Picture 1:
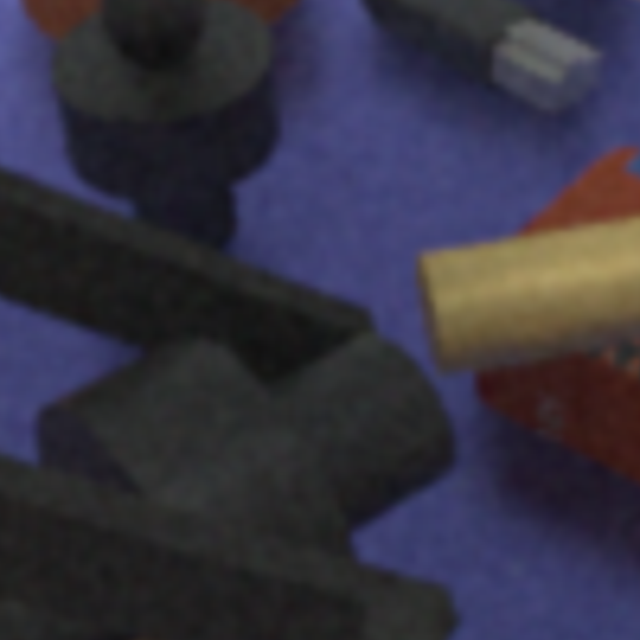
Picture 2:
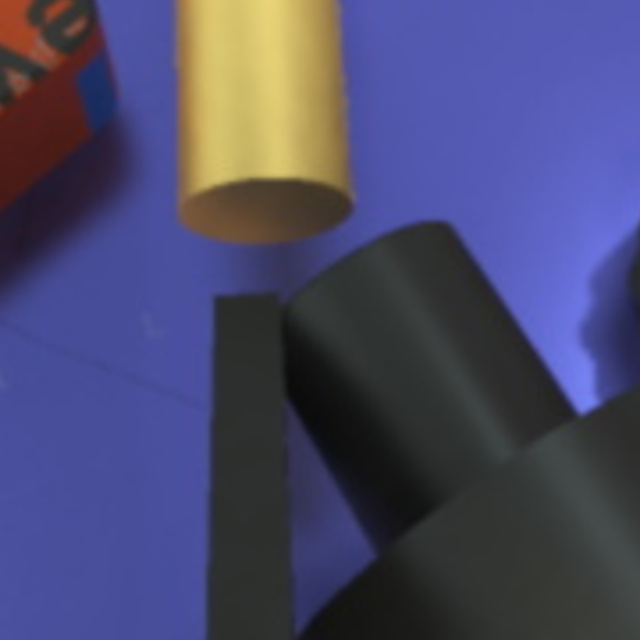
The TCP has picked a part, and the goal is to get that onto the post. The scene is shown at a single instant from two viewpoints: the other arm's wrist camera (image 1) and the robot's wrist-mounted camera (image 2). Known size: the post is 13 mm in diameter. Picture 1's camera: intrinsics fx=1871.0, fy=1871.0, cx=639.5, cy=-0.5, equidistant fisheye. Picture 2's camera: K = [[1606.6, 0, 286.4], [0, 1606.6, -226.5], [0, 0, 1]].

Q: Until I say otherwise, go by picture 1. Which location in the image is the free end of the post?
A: (428, 315)
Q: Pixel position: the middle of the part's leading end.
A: (405, 405)
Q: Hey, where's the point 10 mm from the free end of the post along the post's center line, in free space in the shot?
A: (334, 331)
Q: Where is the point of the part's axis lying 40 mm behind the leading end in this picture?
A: (79, 591)
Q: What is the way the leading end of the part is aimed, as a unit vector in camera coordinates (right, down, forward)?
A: [0.72, -0.35, 0.60]
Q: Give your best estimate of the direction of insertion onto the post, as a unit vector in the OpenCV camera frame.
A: [0.96, -0.14, 0.25]
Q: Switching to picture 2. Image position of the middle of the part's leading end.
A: (358, 288)
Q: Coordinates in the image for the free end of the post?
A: (266, 211)
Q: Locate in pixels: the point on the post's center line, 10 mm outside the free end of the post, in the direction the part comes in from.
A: (271, 349)
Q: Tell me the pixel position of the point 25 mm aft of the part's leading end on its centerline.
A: (553, 605)
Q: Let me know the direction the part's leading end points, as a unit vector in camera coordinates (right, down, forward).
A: [-0.50, -0.68, 0.54]
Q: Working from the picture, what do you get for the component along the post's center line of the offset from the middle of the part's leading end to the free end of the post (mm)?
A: 4 mm
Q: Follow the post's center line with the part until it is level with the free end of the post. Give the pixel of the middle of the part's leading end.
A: (354, 235)
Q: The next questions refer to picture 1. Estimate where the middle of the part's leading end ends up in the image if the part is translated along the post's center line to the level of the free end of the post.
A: (444, 398)
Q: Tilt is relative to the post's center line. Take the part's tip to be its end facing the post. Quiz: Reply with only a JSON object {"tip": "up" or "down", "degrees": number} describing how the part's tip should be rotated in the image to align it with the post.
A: {"tip": "down", "degrees": 18}
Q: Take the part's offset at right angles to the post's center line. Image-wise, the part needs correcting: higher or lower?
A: Higher
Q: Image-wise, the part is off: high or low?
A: Low
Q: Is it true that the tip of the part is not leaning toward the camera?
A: Yes
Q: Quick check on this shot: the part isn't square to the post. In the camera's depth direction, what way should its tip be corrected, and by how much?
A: Toward the camera, 21°
